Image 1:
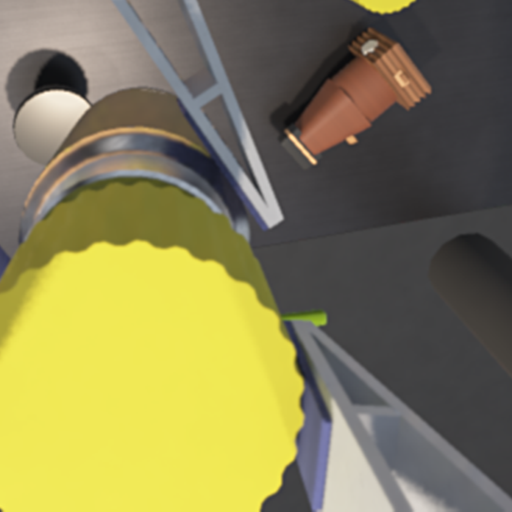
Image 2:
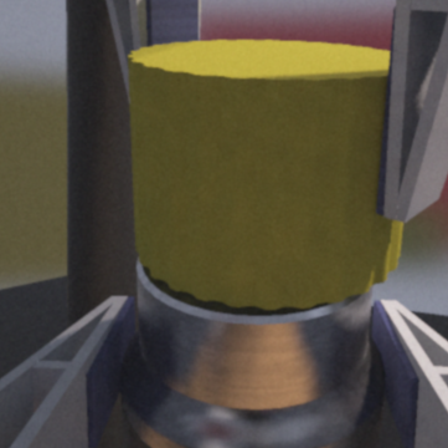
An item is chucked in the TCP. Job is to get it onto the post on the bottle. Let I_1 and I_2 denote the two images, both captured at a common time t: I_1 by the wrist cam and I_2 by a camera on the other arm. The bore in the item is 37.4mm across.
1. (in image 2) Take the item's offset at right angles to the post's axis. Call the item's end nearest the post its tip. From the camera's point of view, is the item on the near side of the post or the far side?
The far side.
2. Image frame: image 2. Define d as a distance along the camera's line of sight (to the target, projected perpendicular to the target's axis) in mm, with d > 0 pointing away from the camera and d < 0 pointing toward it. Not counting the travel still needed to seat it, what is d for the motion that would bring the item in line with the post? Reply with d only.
-3.9
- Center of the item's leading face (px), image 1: (135, 310)
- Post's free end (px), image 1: (131, 283)
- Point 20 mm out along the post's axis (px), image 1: (126, 338)
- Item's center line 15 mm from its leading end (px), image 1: (132, 353)
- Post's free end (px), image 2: (256, 253)
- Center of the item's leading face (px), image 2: (267, 239)
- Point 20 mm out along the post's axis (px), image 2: (258, 130)
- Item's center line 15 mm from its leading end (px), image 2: (270, 151)
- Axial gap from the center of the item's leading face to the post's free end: 0.07 cm
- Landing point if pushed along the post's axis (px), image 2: (267, 243)
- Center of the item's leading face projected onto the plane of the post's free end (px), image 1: (135, 308)
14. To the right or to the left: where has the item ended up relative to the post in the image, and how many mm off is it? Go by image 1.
To the right, 1.0 mm
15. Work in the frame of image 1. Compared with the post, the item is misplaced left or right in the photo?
Right
